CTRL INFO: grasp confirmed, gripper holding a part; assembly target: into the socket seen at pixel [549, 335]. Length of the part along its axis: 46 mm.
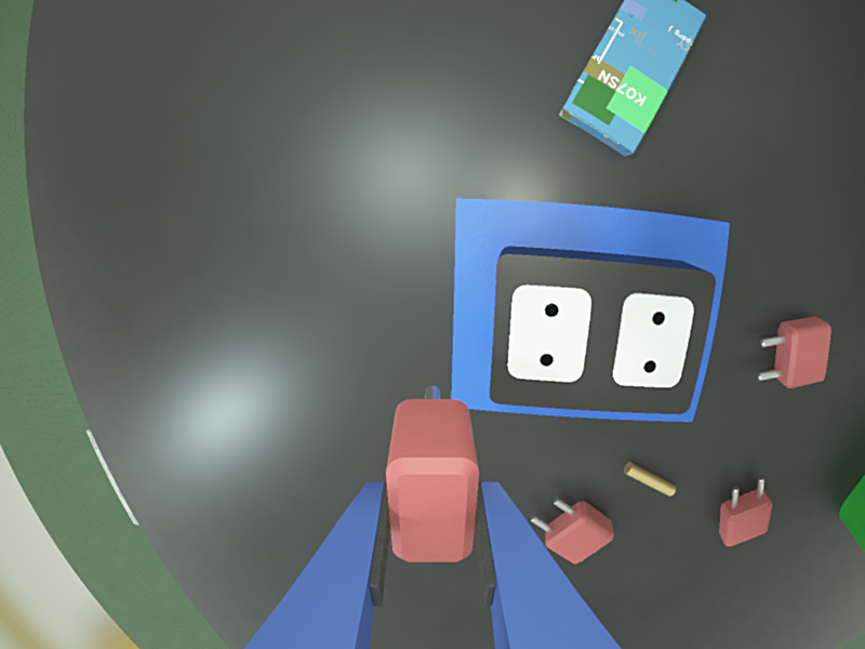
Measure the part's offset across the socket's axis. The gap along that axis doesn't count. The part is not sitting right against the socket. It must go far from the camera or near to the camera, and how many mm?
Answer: Near to the camera, by 22.6 mm.
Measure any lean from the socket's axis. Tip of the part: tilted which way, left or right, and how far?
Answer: 12° to the left
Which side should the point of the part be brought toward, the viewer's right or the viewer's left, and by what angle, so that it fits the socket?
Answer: The viewer's right, 12°
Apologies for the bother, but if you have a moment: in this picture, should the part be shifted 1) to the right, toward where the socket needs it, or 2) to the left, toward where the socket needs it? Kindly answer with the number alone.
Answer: 1
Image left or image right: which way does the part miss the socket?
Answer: Image left
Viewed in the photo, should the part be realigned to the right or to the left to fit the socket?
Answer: Right
